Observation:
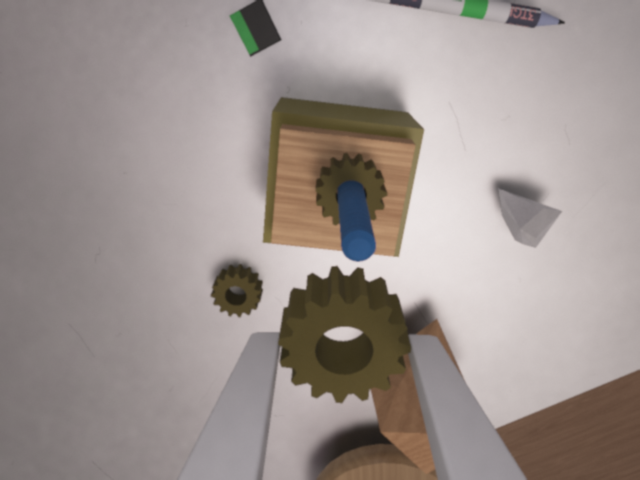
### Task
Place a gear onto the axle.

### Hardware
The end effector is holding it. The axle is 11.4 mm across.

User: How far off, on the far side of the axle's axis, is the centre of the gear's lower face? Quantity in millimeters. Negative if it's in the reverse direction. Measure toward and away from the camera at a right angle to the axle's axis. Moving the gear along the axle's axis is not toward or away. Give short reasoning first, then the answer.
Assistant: Leading end at x=342, y=319, axle at x=359, y=248
Gap along the axis ≈ 37.1 mm
Pushed straight on, it lands at x=338, y=255
Its miss has a component of 4.6 px to the far side
Scale that way ≈ 2.8 px/mm
Offset = 4.6 / 2.8 = 1.6 mm
Answer: 1.6
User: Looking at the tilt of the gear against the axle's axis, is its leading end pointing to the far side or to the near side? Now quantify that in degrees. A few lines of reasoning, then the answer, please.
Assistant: Leading end at x=342, y=319
10 mm back along its center line: x=343, y=342
If it were straight, that would be at x=343, y=342
The difference has a component of 0.1 px to the near side
At about 3.53 px/mm, that's 0.1 / 3.53 = 0.0 mm
Its rear end leans asin(0.0 / 10) = 0° that way
Answer: 0 degrees
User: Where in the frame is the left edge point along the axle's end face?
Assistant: x=347, y=249
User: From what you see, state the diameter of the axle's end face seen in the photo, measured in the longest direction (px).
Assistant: 23 px
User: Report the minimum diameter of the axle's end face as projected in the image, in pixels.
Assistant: 20 px
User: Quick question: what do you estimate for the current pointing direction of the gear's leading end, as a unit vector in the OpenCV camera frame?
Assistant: [0.01, -0.40, 0.91]
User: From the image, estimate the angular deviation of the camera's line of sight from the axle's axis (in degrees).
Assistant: 25 degrees
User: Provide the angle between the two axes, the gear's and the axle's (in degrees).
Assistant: 0 degrees
